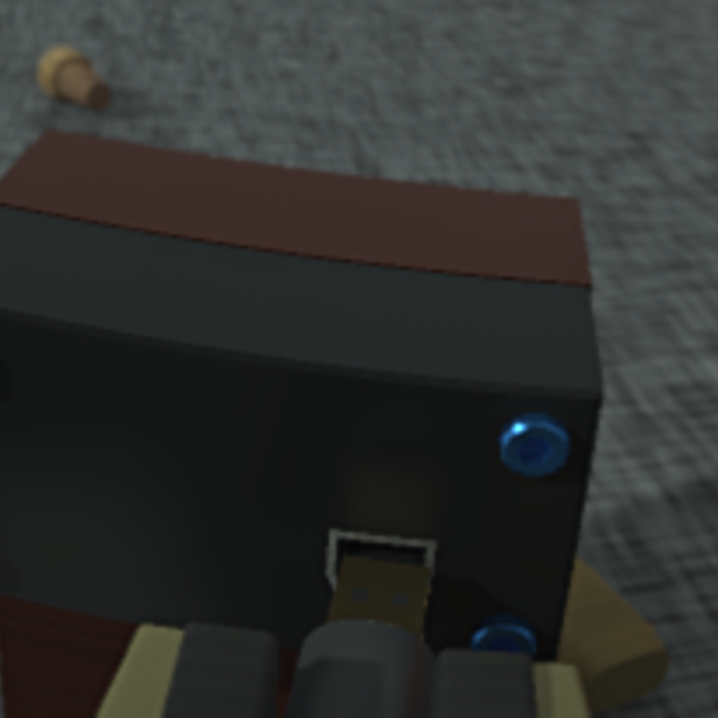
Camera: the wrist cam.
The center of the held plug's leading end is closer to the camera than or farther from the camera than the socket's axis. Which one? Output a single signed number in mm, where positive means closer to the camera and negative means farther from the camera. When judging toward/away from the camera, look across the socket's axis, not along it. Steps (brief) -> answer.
Tip at (384, 588), socket at (379, 572)
Gap along the axis ≈ 2.0 mm
Pushed straight in, it lands at (385, 576)
Its miss has a component of 3.2 px farther from the camera
Scale that way ≈ 7.81 px/mm
Offset = 3.2 / 7.81 = 0.4 mm
Answer: -0.4
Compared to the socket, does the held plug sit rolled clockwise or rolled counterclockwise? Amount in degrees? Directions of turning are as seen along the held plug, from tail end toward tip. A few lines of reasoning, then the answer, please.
Across its tip, its midline runs from (341, 582) to (428, 594)
Matched to the socket, that would run from (341, 582) to (428, 594)
So it's rolled about 0°
Answer: 0 degrees
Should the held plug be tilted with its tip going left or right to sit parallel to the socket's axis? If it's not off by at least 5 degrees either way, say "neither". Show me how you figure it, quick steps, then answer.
Tip at (384, 588)
10 mm back along its center line: (371, 656)
If it were straight, that would be at (376, 656)
The difference has a component of 5.1 px left
At about 11.79 px/mm, that's 5.1 / 11.79 = 0.4 mm
Its tail end leans asin(0.4 / 10) = 2° that way, so its tip points right
Answer: neither
